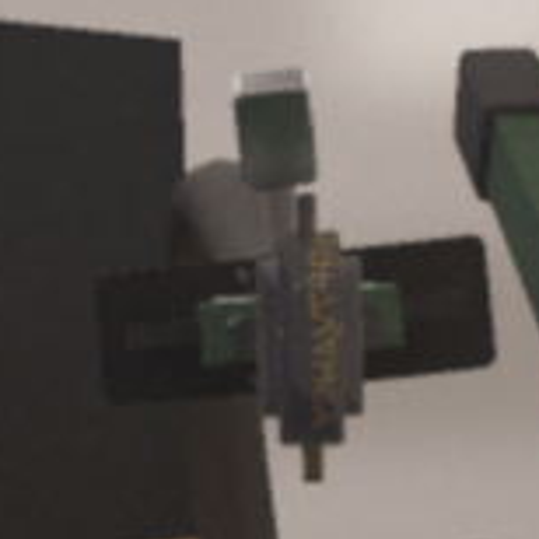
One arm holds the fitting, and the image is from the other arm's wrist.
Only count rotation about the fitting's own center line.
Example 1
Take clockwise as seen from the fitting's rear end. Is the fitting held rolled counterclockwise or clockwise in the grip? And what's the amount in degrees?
counterclockwise, 4°

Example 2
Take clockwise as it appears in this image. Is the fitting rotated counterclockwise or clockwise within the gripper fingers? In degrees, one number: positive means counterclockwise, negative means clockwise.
-4

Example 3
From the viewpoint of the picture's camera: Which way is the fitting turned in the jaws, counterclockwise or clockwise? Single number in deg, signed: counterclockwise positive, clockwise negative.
-4
